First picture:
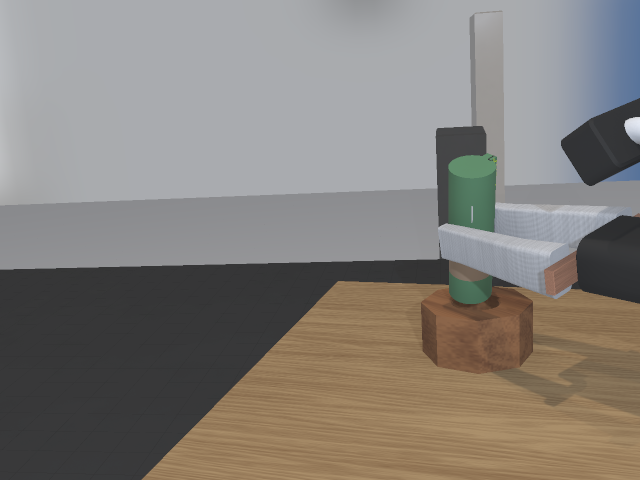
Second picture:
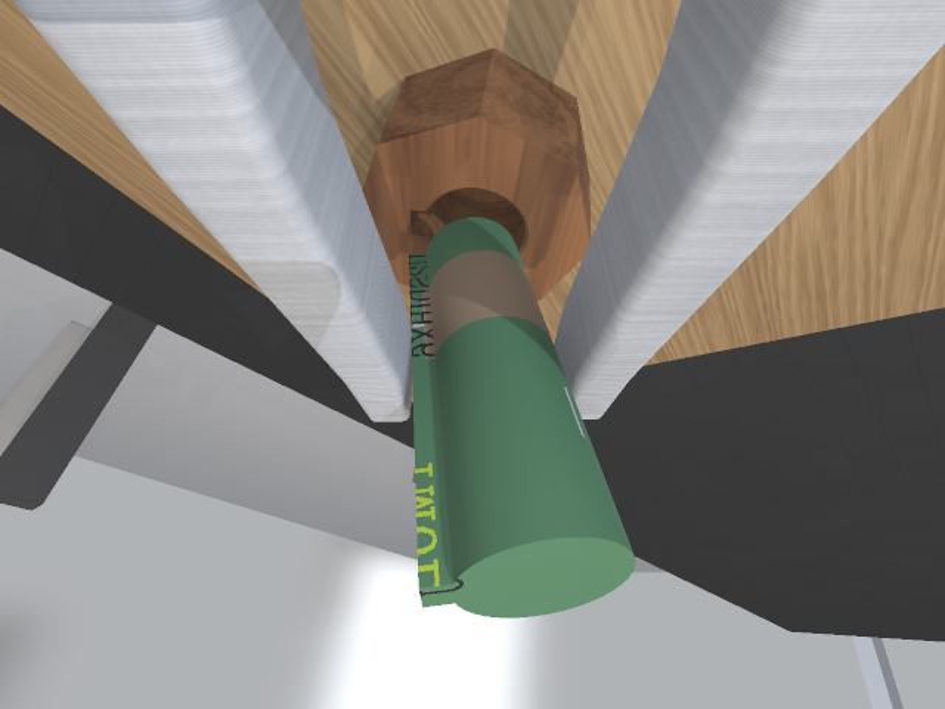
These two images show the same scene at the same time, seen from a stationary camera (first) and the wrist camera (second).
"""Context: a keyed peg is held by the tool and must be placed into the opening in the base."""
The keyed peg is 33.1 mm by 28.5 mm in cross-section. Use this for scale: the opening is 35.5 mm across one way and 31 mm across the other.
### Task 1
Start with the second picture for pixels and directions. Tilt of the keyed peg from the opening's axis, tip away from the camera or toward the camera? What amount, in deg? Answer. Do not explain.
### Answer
away, 16 degrees

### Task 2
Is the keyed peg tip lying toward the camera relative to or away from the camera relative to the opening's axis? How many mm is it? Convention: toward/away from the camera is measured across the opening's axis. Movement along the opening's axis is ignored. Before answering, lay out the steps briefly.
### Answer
The second picture: tip at (471, 260), opening at (474, 233)
The first picture: tip at (470, 290), opening at (475, 302)
Let g be the gap along the axis, d the offset away from the second picture's camera, and s the offset to the right in the second picture
s ≈ 0.5 mm
In the second picture it looks 8.2 mm out along the axis: 0.67 g + 0.74 d = 8.2
In the first picture it looks 7.7 mm out along the axis: 0.94 g + 0.25 d - 0.22 s = 7.7
Solving: g = 7.1 mm, d = 4.7 mm
Answer: away, 4.7 mm

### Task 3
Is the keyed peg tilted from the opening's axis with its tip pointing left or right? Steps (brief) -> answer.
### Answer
Tip at (471, 260)
50 mm back along its center line: (496, 373)
If it were straight, that would be at (445, 404)
The difference has a component of 42.7 px right
At about 4.19 px/mm, that's 42.7 / 4.19 = 10.2 mm
Its rear end leans asin(10.2 / 50) = 12° that way, so its tip points left
Answer: left

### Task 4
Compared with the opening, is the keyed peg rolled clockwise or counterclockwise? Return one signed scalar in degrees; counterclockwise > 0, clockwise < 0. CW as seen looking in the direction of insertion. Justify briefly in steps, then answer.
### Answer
Across its tip, its midline runs from (417, 264) to (524, 257)
Matched to the opening, that would run from (417, 261) to (523, 260)
So it's rolled about 4° counterclockwise
Answer: 4
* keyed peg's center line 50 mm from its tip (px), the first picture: (471, 229)
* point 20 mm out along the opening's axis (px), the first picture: (475, 273)
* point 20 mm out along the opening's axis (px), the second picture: (465, 281)
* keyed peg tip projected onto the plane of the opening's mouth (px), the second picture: (474, 244)
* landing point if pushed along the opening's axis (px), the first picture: (470, 300)
